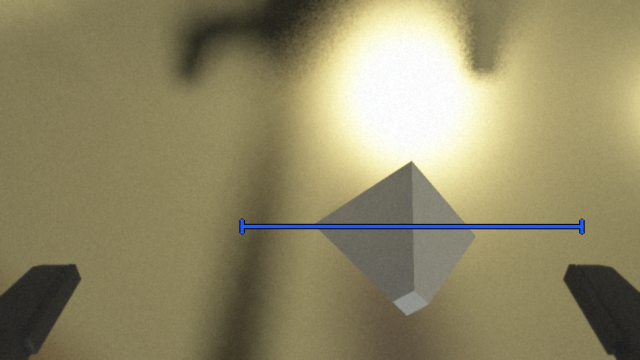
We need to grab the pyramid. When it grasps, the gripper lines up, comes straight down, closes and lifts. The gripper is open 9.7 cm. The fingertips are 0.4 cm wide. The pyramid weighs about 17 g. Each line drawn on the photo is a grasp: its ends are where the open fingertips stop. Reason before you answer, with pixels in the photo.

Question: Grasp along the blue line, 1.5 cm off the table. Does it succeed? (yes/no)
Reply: Open fingertips: (242, 226) and (581, 226)
Way in: clear.
The fingers overlap it by 0.6 cm from their tips.
They meet a corner or a slope.
That's too steep for friction to hold.
Answer: no
